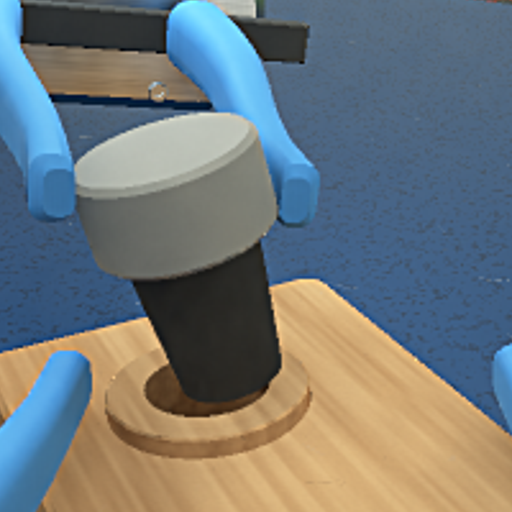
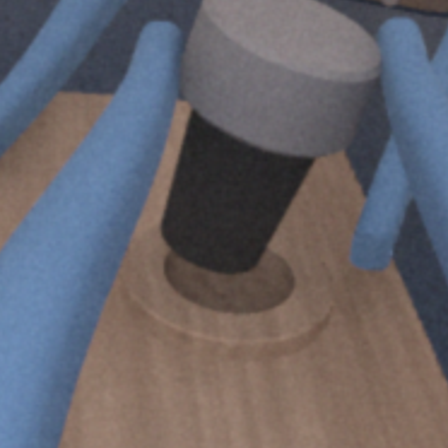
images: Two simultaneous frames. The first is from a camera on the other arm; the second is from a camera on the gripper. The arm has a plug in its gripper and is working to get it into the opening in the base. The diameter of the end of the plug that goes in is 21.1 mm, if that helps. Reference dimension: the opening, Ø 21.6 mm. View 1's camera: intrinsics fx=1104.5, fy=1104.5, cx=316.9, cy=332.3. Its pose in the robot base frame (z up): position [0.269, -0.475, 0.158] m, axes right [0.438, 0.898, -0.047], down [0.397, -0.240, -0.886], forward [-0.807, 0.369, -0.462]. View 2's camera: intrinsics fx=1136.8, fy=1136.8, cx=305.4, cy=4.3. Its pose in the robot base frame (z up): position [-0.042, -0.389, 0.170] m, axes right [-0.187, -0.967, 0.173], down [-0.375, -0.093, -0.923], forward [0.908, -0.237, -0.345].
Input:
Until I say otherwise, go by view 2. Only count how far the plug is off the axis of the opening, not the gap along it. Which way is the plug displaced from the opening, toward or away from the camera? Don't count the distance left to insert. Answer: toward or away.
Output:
away
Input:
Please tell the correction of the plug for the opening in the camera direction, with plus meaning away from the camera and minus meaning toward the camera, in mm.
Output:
-3.5 mm
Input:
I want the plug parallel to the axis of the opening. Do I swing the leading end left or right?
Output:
right
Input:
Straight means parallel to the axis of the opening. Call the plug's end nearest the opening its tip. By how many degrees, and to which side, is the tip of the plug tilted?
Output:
11° to the left
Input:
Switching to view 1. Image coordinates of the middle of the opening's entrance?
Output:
x=207, y=383
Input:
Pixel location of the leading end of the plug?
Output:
x=231, y=372
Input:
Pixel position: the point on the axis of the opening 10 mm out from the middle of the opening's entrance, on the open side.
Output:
x=201, y=331
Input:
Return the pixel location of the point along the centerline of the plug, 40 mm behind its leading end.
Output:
x=161, y=152
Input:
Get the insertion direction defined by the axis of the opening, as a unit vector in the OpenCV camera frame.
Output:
[0.05, 0.89, 0.46]
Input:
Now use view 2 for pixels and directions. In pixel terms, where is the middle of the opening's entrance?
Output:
x=229, y=272
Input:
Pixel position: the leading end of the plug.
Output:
x=210, y=239
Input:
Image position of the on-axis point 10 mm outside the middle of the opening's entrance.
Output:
x=239, y=219
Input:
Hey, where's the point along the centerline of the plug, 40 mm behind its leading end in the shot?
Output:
x=295, y=28
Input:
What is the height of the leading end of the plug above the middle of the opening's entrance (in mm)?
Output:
3.3 mm
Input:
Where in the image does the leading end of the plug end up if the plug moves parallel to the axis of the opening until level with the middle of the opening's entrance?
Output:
x=208, y=256
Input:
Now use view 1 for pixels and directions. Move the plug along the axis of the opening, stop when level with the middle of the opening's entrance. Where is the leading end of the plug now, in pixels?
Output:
x=233, y=389
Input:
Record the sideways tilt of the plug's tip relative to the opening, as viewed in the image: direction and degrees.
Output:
Right, 11°
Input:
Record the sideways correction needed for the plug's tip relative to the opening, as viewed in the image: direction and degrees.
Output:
Left, 11°
